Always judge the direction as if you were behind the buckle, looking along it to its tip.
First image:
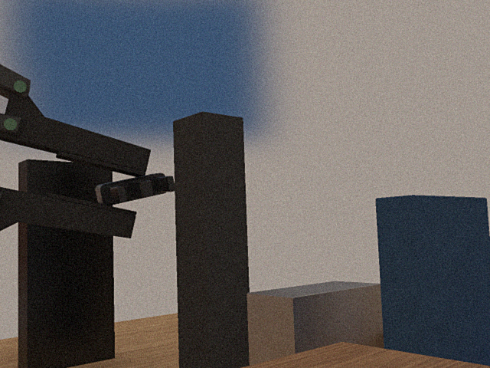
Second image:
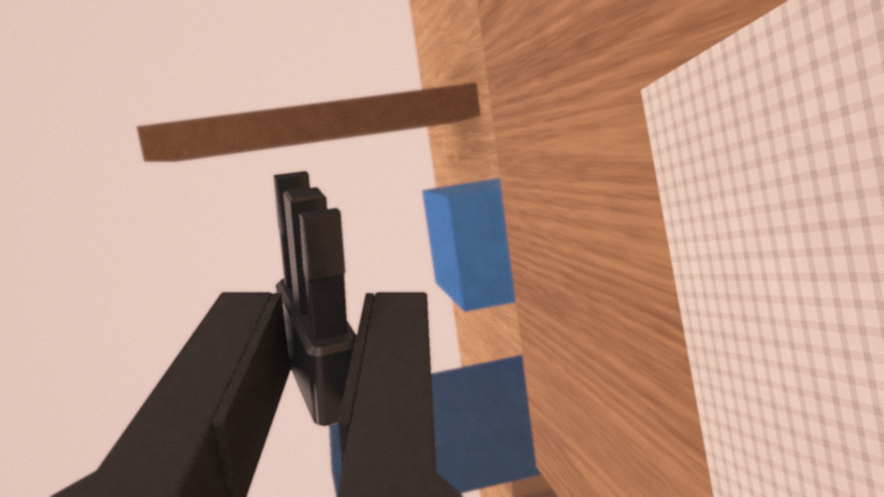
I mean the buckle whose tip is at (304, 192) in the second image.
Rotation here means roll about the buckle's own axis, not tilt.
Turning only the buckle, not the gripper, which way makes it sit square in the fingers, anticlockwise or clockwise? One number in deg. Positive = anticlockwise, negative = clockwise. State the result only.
25
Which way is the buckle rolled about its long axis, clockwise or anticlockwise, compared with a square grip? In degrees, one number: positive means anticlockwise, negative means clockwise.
-25
